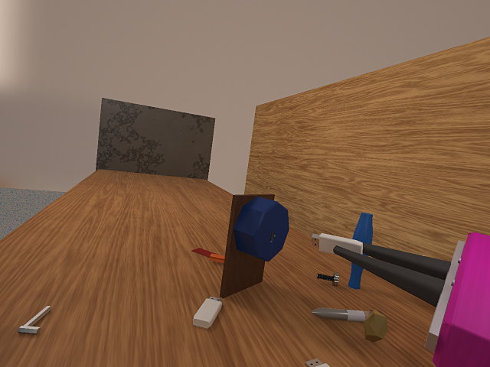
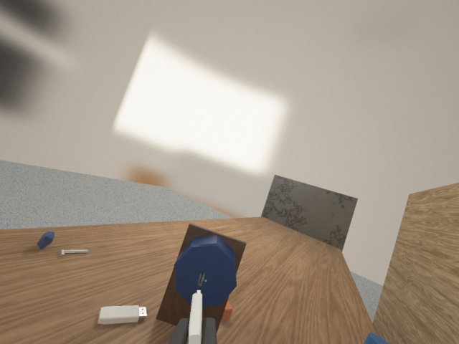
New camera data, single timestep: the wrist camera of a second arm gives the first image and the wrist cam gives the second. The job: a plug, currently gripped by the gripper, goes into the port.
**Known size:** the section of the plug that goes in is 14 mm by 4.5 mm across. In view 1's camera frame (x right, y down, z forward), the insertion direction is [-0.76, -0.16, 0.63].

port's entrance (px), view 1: (272, 236)
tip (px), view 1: (312, 240)
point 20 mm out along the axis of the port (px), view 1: (286, 241)
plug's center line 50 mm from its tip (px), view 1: (361, 251)
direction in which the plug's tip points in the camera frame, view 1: [-0.82, -0.10, 0.57]
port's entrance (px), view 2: (201, 279)
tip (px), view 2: (197, 298)
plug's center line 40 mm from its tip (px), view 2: (195, 335)
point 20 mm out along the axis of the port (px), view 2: (198, 289)
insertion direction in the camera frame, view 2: [-0.02, 0.06, 1.00]
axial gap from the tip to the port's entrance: 51.4 mm
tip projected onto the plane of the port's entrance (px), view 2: (204, 269)
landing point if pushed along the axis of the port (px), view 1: (273, 227)

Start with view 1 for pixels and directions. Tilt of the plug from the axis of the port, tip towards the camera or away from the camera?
towards

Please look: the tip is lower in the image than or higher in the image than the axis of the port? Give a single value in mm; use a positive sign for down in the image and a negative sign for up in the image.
-10.1

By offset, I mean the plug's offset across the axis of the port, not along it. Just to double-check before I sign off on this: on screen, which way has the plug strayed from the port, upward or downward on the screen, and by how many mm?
Upward, 10.1 mm

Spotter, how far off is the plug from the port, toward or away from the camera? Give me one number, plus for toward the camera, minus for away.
+3.4 mm

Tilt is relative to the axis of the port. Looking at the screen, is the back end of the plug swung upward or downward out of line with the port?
upward

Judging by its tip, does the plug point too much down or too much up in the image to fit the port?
down

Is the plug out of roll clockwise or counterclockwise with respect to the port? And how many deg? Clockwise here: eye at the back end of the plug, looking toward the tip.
counterclockwise, 19.2 degrees
